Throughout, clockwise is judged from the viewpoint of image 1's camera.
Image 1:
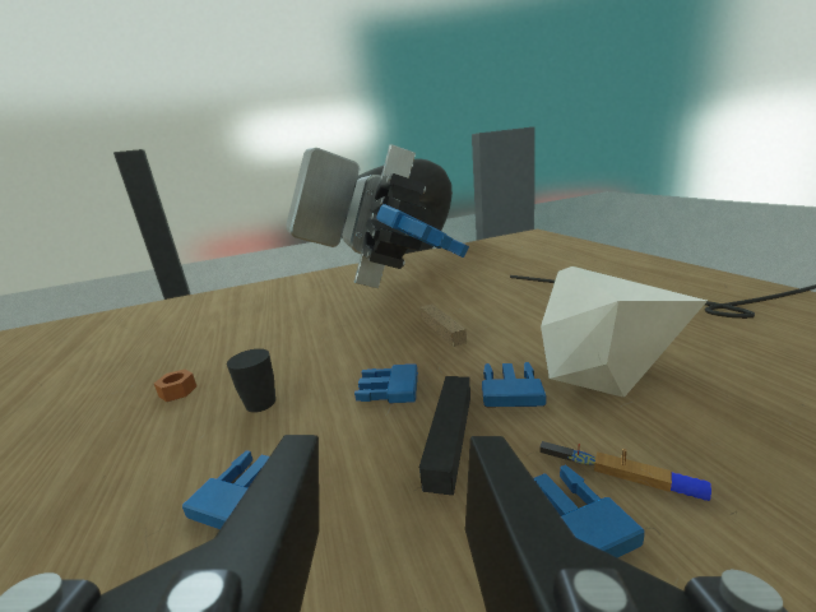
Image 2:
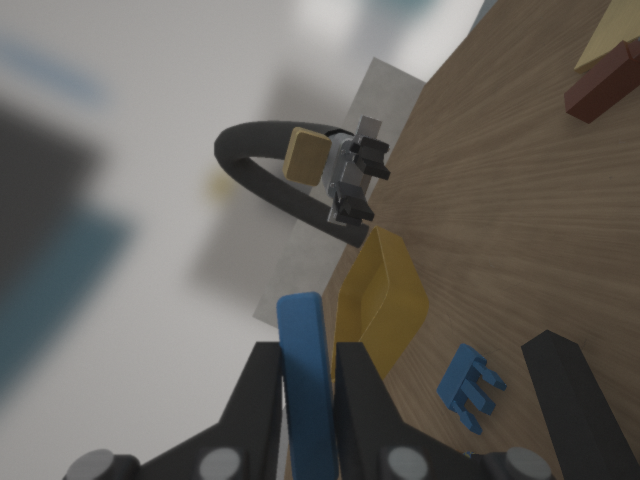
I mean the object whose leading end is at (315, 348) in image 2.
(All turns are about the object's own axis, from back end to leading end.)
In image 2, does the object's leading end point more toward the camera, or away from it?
Away
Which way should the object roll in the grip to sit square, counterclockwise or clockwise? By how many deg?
7° counterclockwise
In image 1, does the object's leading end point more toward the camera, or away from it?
Toward
